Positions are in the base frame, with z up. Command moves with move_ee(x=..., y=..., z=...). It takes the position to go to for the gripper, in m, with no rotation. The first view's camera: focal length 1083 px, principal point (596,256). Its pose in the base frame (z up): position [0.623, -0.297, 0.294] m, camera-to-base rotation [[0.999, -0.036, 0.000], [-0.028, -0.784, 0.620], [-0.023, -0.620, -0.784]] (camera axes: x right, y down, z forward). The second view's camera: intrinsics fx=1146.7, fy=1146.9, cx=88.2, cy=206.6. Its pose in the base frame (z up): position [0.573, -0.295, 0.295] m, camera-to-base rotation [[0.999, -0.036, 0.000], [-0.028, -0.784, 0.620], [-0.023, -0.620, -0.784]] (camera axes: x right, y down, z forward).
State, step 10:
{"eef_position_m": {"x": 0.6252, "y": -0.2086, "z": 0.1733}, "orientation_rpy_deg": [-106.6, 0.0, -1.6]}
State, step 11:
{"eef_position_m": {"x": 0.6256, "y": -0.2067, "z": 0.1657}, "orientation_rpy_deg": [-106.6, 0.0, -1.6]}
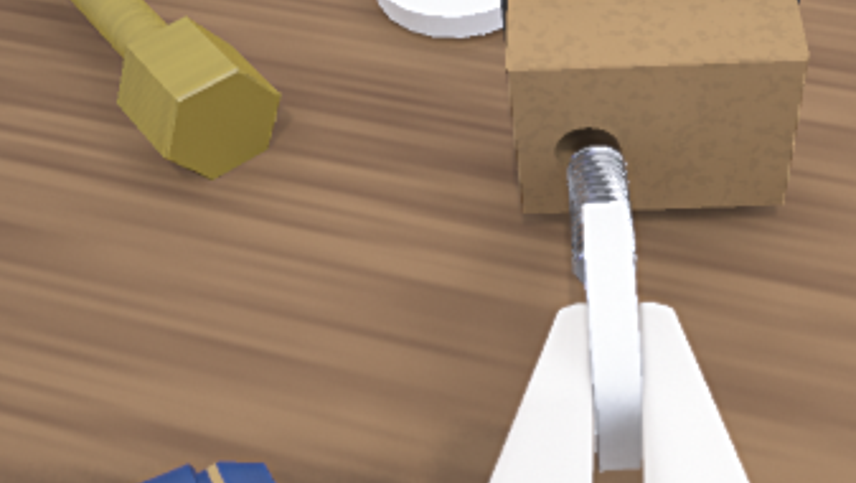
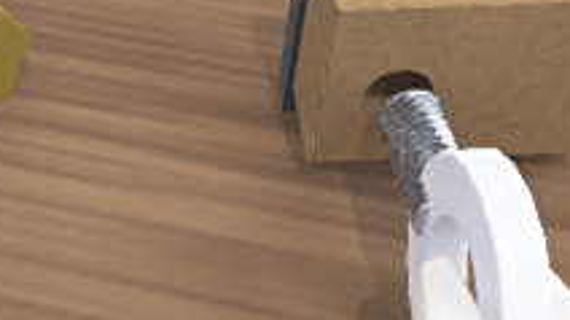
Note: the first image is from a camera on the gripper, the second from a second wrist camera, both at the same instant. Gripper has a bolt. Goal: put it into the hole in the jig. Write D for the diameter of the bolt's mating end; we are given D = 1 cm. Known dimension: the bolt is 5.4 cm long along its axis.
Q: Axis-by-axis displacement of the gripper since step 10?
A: {"x": 0.0004, "y": 0.0019, "z": -0.0076}
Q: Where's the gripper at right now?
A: {"x": 0.6256, "y": -0.2067, "z": 0.1657}
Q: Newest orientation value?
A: [-106.6, 0.0, -1.6]
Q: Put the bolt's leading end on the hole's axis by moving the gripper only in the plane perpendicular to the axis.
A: move_ee(x=0.6242, y=-0.2067, z=0.1665)
